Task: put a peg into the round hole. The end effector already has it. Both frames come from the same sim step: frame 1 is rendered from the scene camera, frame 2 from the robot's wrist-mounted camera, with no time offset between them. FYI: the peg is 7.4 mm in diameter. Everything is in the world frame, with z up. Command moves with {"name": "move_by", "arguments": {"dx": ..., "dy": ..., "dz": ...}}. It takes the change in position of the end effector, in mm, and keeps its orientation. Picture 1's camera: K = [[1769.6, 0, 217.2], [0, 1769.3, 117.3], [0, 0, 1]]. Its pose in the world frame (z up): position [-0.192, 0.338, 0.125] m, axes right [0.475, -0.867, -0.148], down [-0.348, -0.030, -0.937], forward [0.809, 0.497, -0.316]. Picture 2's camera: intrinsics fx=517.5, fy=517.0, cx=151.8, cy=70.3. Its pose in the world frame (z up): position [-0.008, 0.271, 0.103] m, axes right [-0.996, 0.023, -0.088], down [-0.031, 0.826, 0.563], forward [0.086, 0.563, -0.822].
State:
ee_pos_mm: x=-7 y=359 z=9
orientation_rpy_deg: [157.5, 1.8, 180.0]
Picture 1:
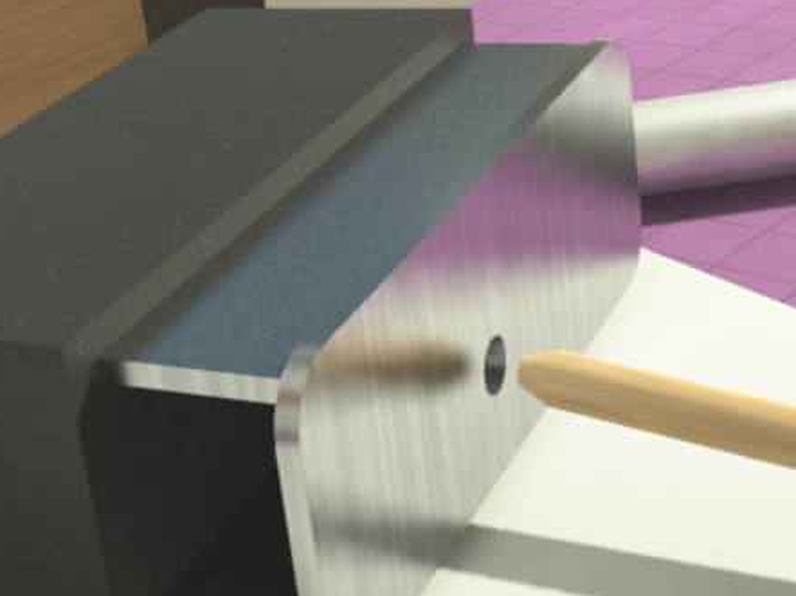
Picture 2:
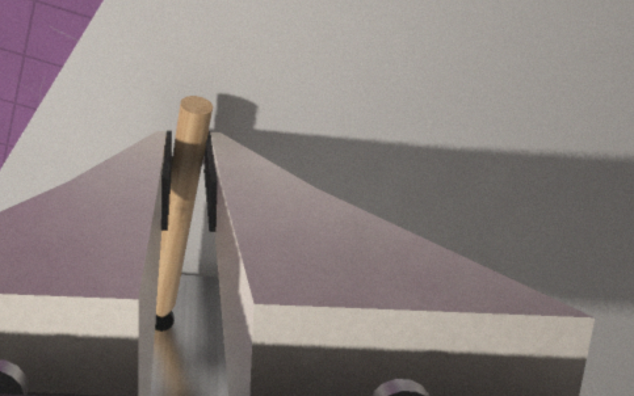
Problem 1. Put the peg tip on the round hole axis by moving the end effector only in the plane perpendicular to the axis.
{"name": "move_by", "arguments": {"dx": 0, "dy": 0, "dz": 0}}

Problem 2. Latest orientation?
[157.5, 1.8, 180.0]
